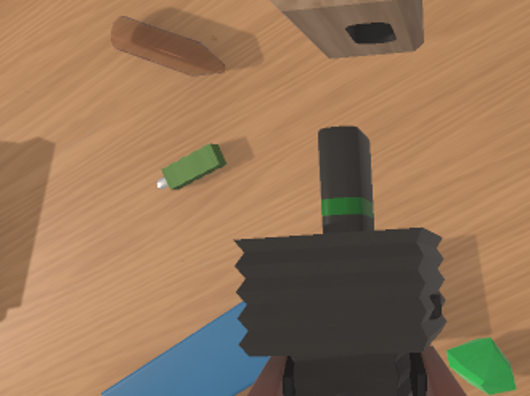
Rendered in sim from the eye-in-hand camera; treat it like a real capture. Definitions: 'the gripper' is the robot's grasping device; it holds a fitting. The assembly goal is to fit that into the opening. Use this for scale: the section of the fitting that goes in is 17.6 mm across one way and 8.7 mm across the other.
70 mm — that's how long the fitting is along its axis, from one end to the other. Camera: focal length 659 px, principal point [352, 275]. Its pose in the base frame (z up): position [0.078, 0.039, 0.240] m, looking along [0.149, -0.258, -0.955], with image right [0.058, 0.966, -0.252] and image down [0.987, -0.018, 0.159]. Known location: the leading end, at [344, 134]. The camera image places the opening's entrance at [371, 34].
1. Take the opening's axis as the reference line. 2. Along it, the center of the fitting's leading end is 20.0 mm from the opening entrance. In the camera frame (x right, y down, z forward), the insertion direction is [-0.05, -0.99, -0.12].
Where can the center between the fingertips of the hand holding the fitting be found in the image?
[354, 364]
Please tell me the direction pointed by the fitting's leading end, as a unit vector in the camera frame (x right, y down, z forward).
[-0.05, -1.00, 0.00]
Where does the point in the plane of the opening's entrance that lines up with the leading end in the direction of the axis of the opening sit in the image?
[339, 39]
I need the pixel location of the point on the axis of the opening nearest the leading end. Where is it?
[376, 131]
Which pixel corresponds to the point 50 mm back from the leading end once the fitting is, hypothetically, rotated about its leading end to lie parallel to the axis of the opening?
[356, 360]
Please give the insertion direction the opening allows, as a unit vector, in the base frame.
[-1.00, 0.00, -0.03]
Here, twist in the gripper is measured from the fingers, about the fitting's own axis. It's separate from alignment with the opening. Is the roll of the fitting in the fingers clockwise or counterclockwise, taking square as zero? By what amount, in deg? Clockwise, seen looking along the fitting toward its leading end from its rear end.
Counterclockwise, 13°
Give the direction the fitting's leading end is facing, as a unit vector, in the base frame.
[-0.99, -0.03, -0.15]
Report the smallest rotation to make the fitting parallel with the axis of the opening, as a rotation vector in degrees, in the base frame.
[0, 7, -2]
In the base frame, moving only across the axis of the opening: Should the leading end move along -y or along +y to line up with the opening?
+y
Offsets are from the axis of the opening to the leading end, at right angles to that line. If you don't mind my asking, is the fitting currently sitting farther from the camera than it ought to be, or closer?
farther
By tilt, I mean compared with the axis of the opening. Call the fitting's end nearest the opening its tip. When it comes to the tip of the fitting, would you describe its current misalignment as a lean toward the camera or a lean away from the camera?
Away
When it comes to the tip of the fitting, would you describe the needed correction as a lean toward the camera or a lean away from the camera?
Toward
